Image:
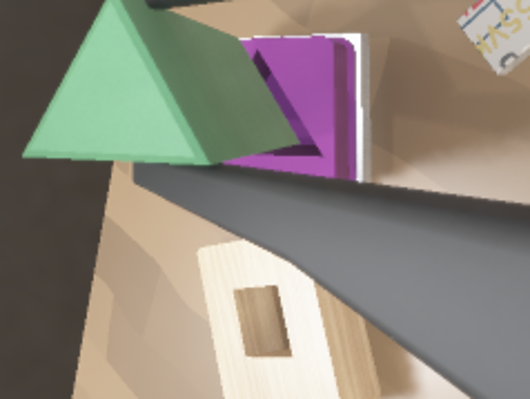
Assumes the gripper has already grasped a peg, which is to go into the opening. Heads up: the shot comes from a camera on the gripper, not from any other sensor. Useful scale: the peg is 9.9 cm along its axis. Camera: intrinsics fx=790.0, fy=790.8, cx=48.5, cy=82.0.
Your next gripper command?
Swing the peg's back end 2 deg toward the bottom of the picture, pivoting on its tip. Move the peg 3 mm to the right and 4 mm toward the bottom of the picture. Then slide it straight in.
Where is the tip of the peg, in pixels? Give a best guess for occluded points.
(239,106)
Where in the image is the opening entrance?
(258,119)
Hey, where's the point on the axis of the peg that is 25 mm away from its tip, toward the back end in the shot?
(217,106)
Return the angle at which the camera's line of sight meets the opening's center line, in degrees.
11 deg
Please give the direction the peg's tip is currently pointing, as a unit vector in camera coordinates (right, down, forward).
[0.43, 0.03, 0.90]
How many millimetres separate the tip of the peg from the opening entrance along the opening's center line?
Hard to tell from nearly end-on: about 6 to 30 mm. A look from the side would settle it.
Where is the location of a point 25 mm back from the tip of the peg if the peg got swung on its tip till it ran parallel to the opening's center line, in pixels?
(218,109)
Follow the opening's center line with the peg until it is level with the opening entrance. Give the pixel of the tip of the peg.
(248,105)
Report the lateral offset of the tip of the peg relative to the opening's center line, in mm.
5 mm
